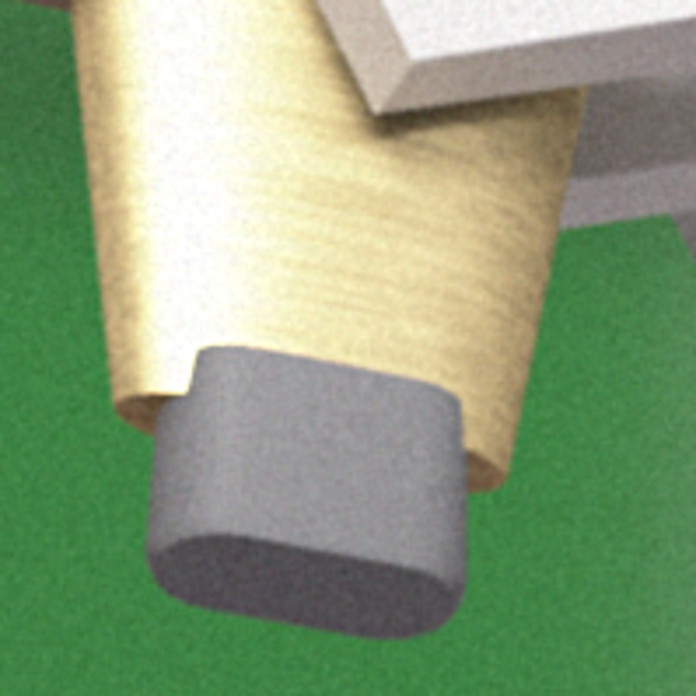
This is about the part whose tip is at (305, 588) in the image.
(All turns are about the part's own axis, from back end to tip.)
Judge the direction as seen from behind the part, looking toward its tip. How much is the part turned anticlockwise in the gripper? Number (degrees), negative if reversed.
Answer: -6
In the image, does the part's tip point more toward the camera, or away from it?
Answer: toward
